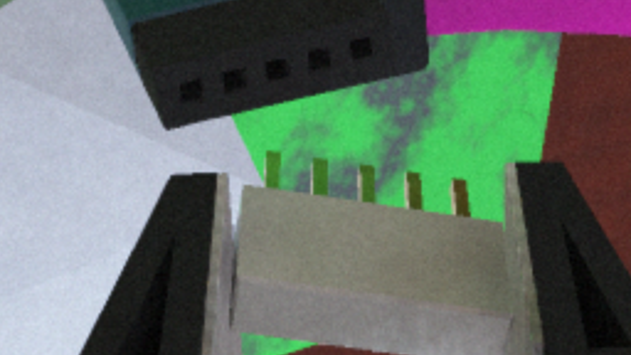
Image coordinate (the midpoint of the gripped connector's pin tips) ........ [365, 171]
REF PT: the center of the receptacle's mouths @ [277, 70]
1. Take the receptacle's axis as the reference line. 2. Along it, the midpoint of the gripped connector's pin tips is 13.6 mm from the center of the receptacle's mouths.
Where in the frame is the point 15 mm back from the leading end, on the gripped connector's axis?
[369, 282]
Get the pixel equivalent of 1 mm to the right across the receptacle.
12.3
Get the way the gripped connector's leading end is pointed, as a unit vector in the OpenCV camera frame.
[-0.02, -0.52, 0.85]
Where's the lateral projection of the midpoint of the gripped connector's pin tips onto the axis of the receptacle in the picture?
[325, 145]
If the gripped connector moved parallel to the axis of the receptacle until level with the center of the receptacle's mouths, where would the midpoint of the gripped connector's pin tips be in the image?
[316, 94]
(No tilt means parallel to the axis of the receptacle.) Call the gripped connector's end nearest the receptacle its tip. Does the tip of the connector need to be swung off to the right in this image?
No.
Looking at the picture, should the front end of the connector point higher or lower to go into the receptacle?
lower
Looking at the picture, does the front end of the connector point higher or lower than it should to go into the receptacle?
higher
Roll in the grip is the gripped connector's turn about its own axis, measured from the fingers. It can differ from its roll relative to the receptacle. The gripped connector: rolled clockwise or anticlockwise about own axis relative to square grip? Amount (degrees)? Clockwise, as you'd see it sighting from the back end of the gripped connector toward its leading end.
Clockwise, 12°
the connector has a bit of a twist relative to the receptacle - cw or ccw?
cw
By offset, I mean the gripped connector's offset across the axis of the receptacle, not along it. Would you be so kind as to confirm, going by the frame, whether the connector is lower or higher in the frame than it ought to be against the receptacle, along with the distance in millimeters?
Lower, 2.6 mm
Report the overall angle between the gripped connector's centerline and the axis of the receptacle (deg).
16°
